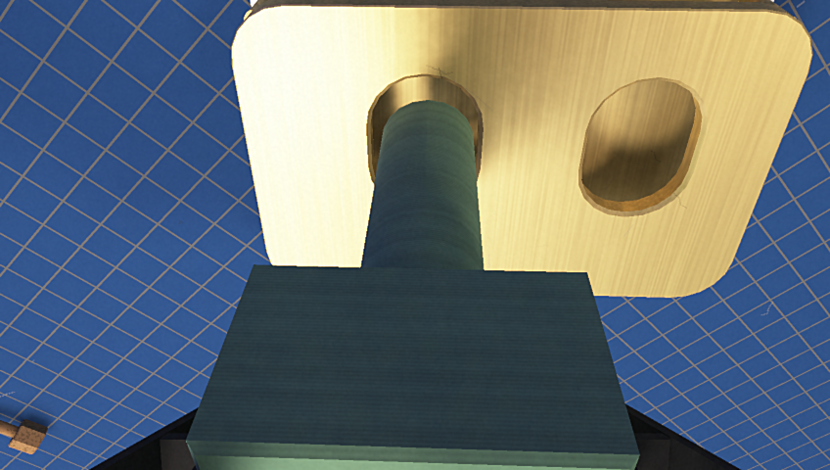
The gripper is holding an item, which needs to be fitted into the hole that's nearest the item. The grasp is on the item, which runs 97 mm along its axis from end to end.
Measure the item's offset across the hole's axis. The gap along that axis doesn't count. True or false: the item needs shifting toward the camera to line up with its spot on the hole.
True
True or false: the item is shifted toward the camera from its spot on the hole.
False
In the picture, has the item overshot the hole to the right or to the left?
It has overshot to the right.
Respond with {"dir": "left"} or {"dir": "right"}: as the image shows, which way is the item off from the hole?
{"dir": "right"}
